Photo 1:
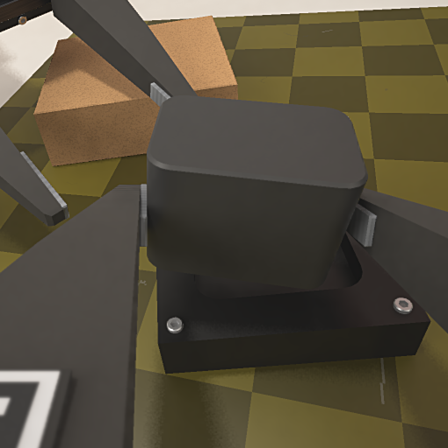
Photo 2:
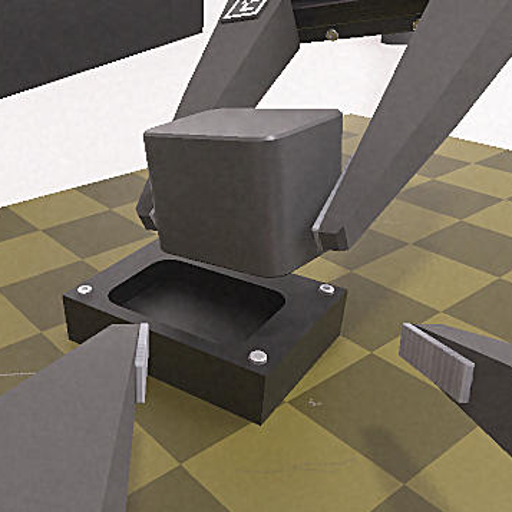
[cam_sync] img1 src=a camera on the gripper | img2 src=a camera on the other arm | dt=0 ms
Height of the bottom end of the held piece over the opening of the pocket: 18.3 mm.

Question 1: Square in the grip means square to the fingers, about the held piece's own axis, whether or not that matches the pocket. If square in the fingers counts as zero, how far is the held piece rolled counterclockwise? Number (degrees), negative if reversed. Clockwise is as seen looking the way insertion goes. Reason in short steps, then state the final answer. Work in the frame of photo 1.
Across its lower end, its midline runs from [155, 226] to [318, 246]
Square in the fingers, that would run from [154, 236] to [315, 236]
So it's rolled about 10° clockwise
Answer: -10
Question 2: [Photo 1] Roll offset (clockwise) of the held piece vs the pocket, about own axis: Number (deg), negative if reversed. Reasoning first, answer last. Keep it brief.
Across its lower end, its midline runs from [155, 226] to [318, 246]
Matched to the pocket, that would run from [154, 236] to [315, 236]
So it's rolled about 10° clockwise
Answer: 10
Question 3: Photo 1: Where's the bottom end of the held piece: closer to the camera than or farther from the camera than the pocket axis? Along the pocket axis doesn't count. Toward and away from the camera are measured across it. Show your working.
Photo 1: lower end at [235, 236], pocket at [269, 249]
Photo 2: lower end at [246, 245], pocket at [195, 297]
Let g be the gap along the axis, d the offset away from photo 1's camera, and s the offset to the right in photo 1
s ≈ -11.0 mm
In photo 1 it looks 3.3 mm out along the axis: 0.67 g + 0.74 d + 0.04 s = 3.3
In photo 2 it looks 16.1 mm out along the axis: 0.86 g - 0.37 d + 0.35 s = 16.1
Solving: g = 18.3 mm, d = -11.5 mm
Answer: Closer
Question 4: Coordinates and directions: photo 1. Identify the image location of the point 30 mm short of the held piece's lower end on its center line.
[250, 157]
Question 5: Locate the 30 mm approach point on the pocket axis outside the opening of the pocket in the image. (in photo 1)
[272, 182]
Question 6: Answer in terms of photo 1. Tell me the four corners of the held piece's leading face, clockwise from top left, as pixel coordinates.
[163, 192], [312, 209], [324, 291], [146, 267]
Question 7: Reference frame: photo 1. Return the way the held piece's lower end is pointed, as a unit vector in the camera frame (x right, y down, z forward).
[0.00, 0.74, 0.67]
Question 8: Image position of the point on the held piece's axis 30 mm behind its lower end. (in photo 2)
[239, 147]
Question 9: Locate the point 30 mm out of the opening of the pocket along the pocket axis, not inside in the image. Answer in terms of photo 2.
[196, 211]
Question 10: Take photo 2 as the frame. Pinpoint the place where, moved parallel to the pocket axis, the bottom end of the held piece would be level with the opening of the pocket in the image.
[243, 296]
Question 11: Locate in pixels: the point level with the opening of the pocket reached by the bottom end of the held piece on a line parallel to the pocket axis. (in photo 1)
[236, 274]
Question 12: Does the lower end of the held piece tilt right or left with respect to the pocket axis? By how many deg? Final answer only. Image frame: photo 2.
Right, 7°
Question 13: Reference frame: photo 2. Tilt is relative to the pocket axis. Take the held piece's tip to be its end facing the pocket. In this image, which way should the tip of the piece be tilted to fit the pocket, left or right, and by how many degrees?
Left, 7 degrees
